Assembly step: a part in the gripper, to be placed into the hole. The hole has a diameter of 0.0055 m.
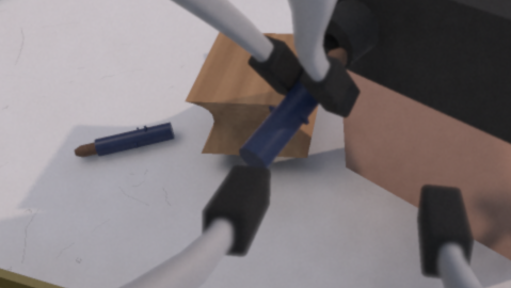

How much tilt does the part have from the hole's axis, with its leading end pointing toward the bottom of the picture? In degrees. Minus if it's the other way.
-11

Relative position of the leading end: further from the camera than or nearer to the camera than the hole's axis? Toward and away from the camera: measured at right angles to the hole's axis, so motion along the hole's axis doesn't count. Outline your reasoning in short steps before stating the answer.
Leading end at (342, 52), hole at (330, 43)
Gap along the axis ≈ 0.3 mm
Pushed straight in, it lands at (343, 51)
Its miss has a component of 5.5 px nearer to the camera
Scale that way ≈ 2.49 px/mm
Offset = 5.5 / 2.49 = 2.2 mm
So: Nearer

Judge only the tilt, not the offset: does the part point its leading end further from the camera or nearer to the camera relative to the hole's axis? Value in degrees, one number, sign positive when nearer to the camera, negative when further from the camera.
0
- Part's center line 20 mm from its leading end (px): (297, 106)
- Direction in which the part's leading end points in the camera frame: [0.50, -0.68, 0.53]
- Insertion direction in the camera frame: [0.62, -0.54, 0.57]
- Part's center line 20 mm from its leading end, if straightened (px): (286, 93)
